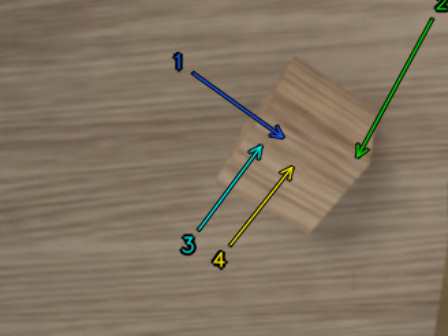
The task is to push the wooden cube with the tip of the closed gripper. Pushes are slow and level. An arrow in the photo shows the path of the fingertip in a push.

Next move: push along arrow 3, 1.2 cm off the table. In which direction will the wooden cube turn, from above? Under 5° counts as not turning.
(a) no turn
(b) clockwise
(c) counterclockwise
b
